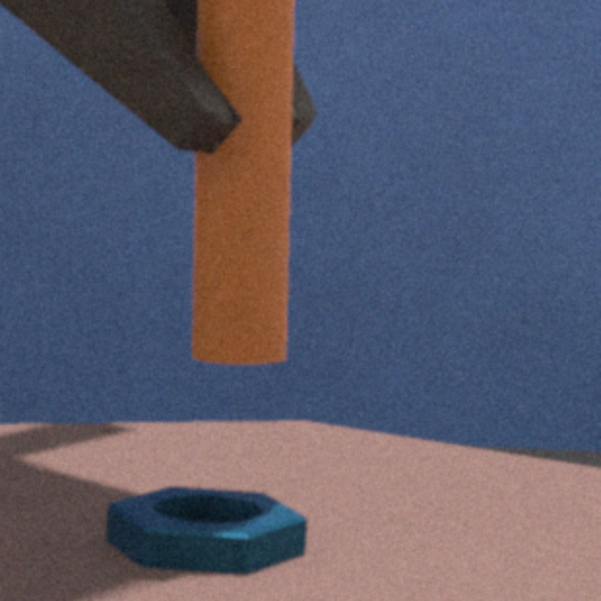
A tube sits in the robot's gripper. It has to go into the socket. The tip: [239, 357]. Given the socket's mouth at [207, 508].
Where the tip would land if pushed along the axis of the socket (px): [230, 500]
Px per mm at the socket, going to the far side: 2.4
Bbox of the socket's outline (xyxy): [152, 495, 262, 523]
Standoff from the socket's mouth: 16 mm
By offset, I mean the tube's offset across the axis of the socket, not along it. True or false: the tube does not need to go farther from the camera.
True
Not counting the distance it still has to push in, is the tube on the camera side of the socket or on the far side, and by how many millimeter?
On the far side, 4 mm.
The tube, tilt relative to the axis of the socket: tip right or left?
Right
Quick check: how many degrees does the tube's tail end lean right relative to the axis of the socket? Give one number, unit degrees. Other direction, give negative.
-2
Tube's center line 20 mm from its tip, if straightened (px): [249, 173]
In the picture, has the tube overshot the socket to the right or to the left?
It has overshot to the right.
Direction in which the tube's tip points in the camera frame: [-0.04, 0.99, 0.13]
